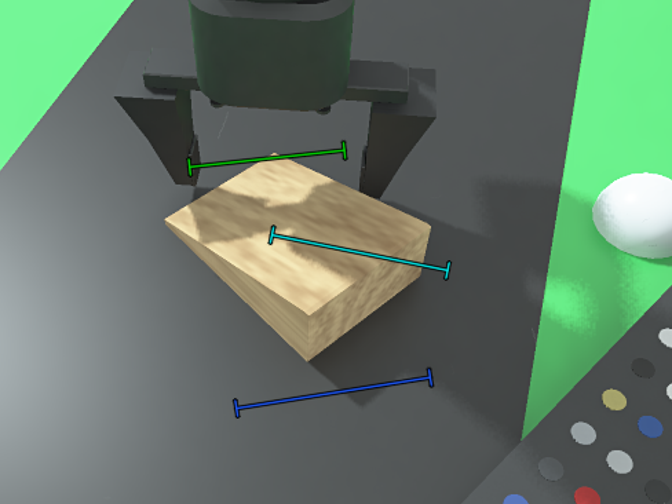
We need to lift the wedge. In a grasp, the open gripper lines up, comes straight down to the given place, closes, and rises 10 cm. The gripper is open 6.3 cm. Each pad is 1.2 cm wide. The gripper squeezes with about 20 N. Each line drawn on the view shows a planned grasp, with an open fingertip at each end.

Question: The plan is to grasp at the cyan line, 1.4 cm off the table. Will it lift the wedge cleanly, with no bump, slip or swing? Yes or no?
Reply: No
